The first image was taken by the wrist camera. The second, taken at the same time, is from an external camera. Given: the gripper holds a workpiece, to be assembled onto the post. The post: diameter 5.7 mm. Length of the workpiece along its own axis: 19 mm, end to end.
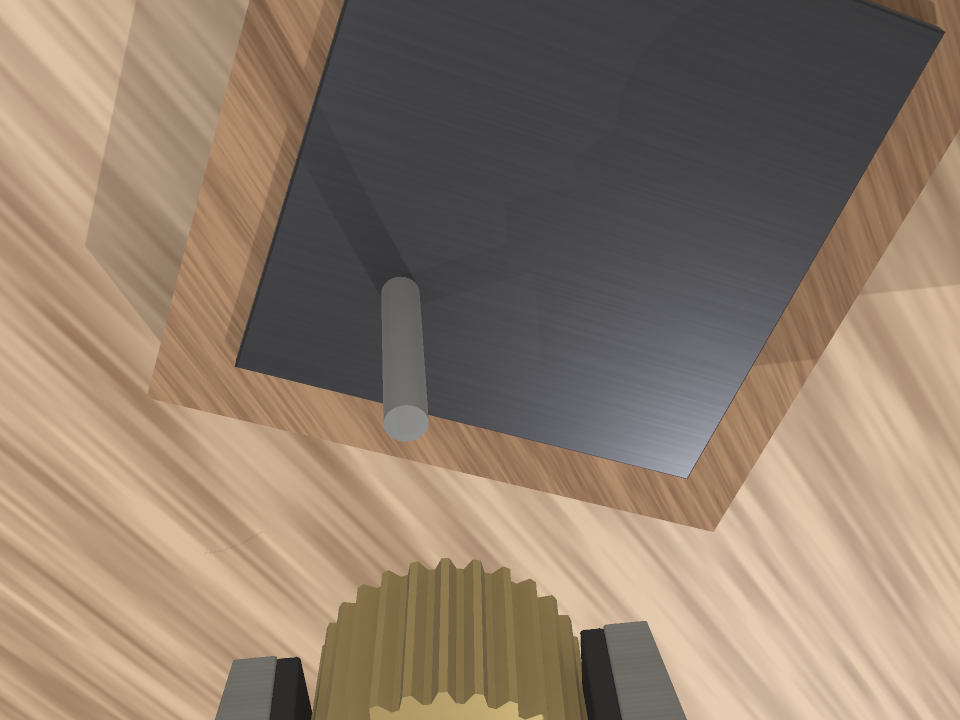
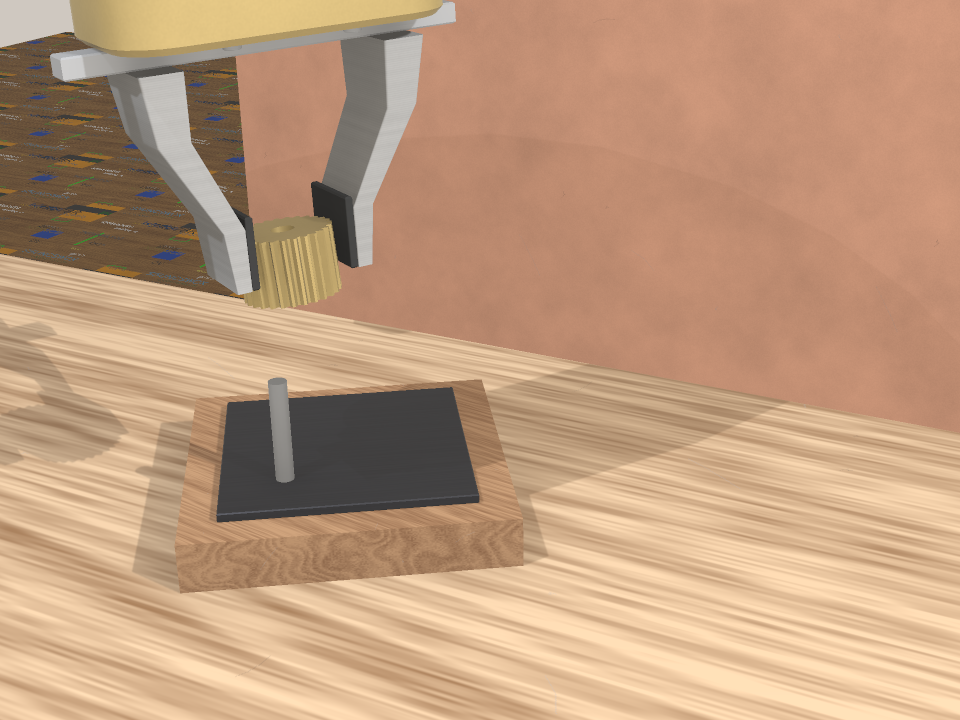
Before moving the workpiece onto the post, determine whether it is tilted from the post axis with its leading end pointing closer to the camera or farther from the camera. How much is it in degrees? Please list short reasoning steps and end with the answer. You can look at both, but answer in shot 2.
If it were straight, the workpiece would be seen about 70° from end-on
It's seen about 74° from end-on
Its tail end leans 74 - 70 = 4° farther from the camera, so its leading end points closer to the camera
=> Closer, 4 degrees
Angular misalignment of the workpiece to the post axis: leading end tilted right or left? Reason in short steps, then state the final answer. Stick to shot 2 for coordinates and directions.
Leading end at (293, 293)
10 mm back along its center line: (287, 260)
If it were straight, that would be at (290, 260)
The difference has a component of 3.2 px left
At about 3.53 px/mm, that's 3.2 / 3.53 = 0.9 mm
Its tail end leans asin(0.9 / 10) = 5° that way, so its leading end points right
=> Right
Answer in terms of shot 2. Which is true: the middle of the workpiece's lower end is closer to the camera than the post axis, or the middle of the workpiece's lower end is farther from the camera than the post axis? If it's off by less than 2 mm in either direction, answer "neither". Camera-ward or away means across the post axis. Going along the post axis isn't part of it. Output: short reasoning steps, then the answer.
Shot 2: leading end at (293, 293), post at (277, 381)
Shot 1: leading end at (451, 661), post at (406, 423)
Let g be the gap along the axis, d the offset away from shot 2's camera, and s the offset to the right in shot 2
s ≈ 6.7 mm
In shot 2 it looks 24.9 mm out along the axis: 0.92 g + 0.39 d = 24.9
In shot 1 it looks 26.2 mm out along the axis: 0.6 g - 0.76 d + 0.25 s = 26.2
Solving: g = 30.5 mm, d = -8.2 mm
=> Closer
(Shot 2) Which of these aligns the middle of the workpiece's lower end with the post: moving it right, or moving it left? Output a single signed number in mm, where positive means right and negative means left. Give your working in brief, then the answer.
Leading end at (293, 293), post at (277, 381)
Gap along the axis ≈ 30.6 mm
Pushed straight on, it lands at (300, 390)
Its miss has a component of 22.6 px right
Scale that way ≈ 3.38 px/mm
Offset = 22.6 / 3.38 = 6.7 mm
=> -6.7
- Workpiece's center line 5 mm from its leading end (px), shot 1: (450, 694)
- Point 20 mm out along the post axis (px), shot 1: (410, 529)
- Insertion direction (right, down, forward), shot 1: [-0.08, -0.55, 0.83]
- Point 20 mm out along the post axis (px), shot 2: (272, 319)
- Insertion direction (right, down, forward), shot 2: [0.02, 0.92, 0.38]
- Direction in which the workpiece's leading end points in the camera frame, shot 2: [0.12, 0.94, 0.33]
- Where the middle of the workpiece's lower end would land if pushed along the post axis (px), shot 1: (437, 483)
